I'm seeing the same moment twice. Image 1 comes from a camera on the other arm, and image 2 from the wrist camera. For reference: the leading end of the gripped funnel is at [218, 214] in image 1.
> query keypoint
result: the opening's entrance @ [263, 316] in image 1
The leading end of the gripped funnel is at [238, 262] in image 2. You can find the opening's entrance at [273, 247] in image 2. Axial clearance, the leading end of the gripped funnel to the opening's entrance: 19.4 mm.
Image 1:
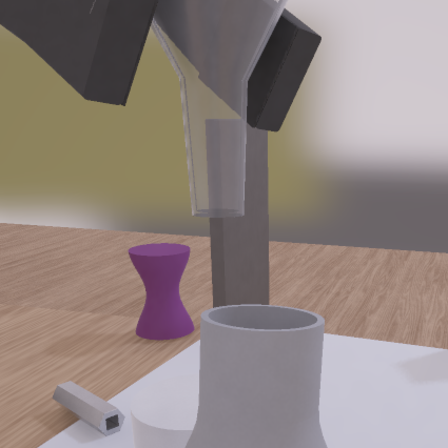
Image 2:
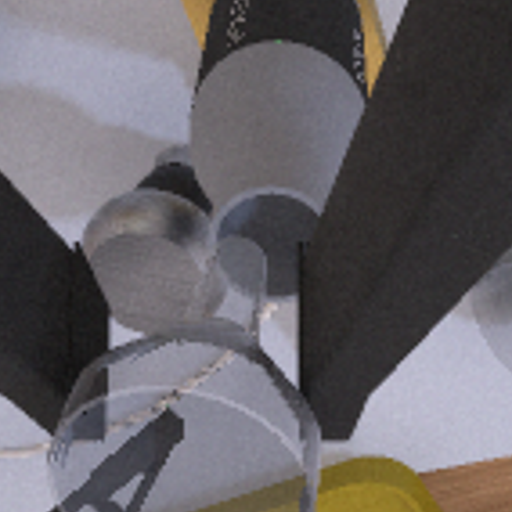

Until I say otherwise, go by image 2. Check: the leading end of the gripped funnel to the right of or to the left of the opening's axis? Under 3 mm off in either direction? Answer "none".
Left
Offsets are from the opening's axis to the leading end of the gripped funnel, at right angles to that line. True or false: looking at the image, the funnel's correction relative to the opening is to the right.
True
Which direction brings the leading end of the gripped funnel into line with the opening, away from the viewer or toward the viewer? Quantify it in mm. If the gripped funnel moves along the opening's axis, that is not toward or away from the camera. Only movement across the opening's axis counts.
8.0 mm away
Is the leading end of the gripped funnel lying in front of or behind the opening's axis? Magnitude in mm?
8.0 mm in front
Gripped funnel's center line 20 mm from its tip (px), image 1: [214, 106]
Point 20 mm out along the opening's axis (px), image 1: [267, 215]
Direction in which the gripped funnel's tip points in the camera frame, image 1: [-0.02, 0.97, 0.26]
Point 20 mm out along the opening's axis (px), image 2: [269, 309]
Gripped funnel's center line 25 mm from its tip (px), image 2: [216, 351]
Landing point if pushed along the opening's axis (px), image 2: [244, 204]
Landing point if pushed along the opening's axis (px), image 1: [215, 311]
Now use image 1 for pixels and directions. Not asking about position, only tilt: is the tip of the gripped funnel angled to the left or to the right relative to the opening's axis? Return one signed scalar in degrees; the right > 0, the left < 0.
+3
